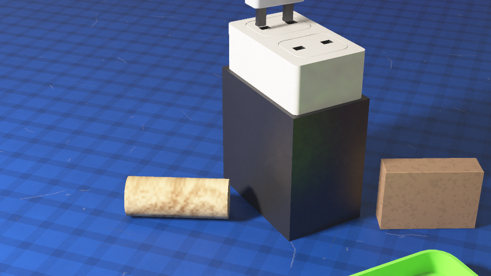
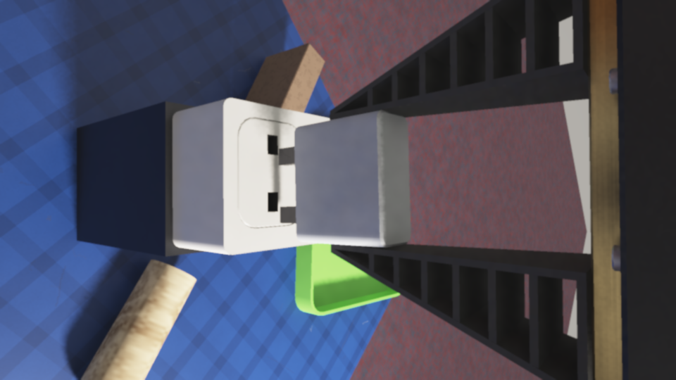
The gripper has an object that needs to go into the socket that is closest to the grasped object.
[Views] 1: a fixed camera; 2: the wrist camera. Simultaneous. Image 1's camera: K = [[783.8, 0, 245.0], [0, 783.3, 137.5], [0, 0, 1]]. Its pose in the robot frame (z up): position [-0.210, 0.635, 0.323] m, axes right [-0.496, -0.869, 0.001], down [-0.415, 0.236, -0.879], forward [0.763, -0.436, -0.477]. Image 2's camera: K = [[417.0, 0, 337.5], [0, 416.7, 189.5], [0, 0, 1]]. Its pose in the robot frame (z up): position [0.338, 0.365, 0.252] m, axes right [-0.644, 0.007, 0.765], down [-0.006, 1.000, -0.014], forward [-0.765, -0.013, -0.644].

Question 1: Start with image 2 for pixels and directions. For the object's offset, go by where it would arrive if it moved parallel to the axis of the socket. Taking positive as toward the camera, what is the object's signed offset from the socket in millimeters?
-2.0 mm

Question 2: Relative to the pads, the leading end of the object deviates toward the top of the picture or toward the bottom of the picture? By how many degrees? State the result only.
Down, 1°

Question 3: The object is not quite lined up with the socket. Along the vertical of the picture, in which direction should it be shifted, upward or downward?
Upward

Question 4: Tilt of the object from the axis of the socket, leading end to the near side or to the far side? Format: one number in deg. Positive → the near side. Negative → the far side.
-1

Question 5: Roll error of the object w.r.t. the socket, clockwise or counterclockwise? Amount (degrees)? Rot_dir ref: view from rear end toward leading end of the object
0°
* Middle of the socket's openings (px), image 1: (278, 25)
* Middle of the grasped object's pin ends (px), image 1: (274, 23)
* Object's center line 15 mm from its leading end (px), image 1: (274, 2)
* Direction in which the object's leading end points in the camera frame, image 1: [-0.01, 0.89, 0.45]
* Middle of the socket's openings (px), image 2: (272, 173)
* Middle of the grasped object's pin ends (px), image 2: (282, 186)
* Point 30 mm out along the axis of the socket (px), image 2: (331, 170)
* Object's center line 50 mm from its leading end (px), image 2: (391, 179)
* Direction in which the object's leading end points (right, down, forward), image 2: [-0.75, 0.04, 0.66]
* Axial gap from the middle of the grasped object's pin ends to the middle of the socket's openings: 2.9 mm
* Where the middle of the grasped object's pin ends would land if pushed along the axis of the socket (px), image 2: (277, 186)
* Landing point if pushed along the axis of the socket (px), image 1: (274, 27)
